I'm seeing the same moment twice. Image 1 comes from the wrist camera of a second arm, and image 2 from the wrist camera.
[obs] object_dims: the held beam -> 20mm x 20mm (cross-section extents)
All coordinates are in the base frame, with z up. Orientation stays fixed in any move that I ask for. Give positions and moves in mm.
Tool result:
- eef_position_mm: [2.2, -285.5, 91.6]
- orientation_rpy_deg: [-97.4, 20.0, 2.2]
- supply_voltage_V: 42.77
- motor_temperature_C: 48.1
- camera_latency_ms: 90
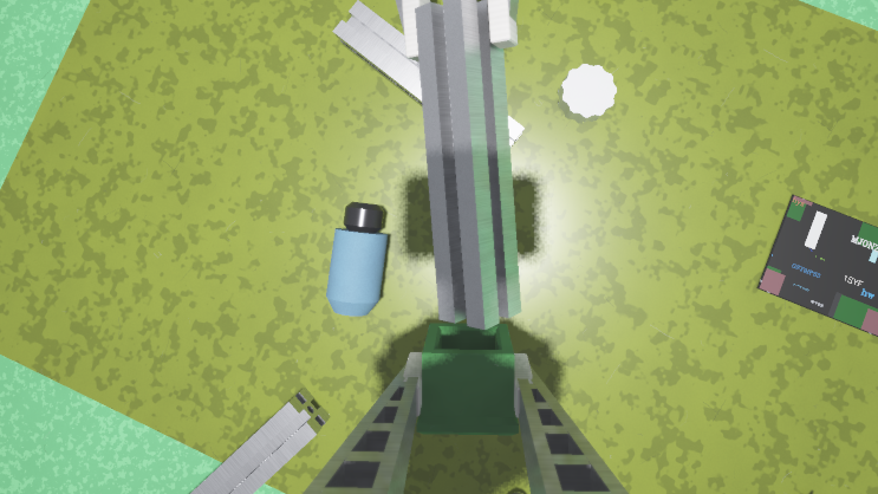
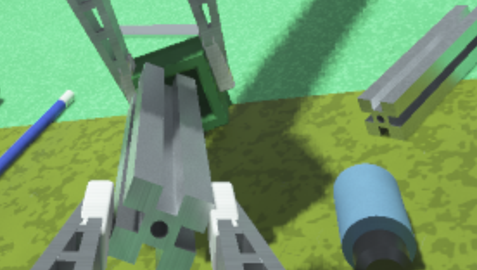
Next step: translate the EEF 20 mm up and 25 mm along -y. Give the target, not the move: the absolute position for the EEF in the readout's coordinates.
[2.2, -310.5, 111.6]
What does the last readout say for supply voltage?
42.77 V
